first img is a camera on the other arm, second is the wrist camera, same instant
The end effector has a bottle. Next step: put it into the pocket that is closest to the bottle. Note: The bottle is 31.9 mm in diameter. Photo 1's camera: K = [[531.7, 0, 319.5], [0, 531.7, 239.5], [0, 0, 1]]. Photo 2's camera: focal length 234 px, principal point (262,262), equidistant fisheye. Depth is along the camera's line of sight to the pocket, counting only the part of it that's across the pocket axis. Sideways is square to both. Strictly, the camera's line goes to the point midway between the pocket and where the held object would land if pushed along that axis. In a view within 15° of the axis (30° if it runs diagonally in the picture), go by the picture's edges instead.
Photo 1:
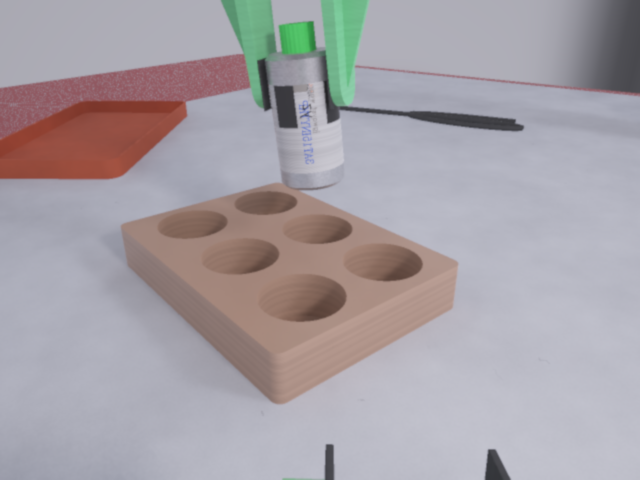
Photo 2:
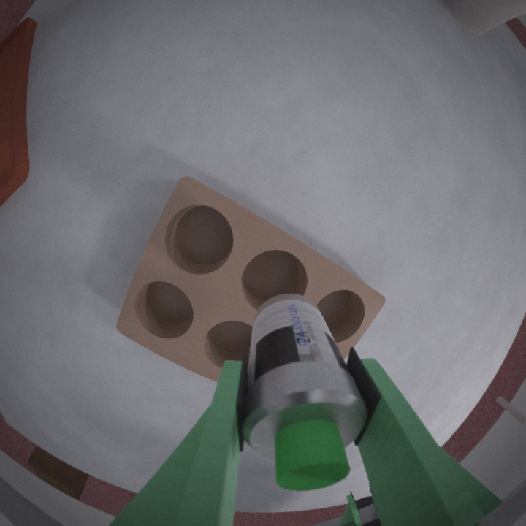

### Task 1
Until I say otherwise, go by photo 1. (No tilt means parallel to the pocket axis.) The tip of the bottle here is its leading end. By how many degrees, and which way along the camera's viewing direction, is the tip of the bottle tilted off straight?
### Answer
2° toward the camera
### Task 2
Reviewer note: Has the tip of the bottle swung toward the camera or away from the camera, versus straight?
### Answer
The tip has swung 2° toward the camera.
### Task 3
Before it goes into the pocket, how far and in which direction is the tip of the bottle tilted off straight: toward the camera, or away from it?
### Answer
2° toward the camera
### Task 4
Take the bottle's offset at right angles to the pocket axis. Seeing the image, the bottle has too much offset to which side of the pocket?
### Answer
The left
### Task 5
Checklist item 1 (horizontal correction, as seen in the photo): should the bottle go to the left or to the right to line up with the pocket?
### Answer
Right
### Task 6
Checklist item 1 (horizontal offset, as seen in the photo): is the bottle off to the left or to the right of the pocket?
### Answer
Left
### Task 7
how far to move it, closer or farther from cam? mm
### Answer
farther, 10 mm
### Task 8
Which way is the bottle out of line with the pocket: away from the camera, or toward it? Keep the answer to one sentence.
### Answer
It is out of line toward the camera.
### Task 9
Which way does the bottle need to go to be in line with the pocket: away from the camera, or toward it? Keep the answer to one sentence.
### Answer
It needs to go away from the camera.
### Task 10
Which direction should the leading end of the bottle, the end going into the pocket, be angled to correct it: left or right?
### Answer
left
